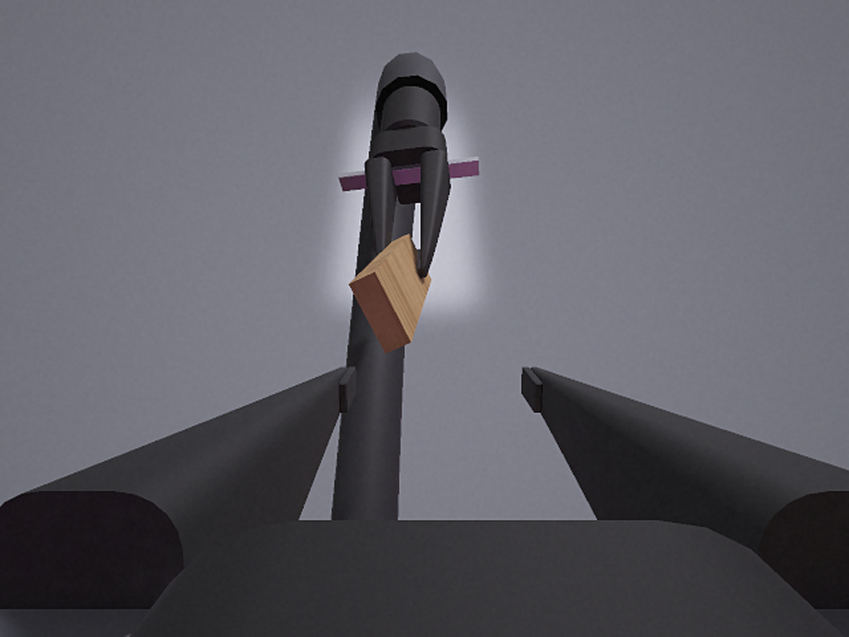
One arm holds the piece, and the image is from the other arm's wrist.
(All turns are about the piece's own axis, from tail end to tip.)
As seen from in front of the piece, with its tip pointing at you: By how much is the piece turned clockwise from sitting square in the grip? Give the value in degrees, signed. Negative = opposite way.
-19
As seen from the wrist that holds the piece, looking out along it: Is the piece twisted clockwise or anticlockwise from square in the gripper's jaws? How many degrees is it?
clockwise, 19°
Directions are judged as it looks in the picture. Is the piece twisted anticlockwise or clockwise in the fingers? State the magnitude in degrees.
anticlockwise, 19°
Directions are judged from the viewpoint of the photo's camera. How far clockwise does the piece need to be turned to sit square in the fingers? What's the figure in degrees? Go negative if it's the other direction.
19
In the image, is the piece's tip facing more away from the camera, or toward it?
toward
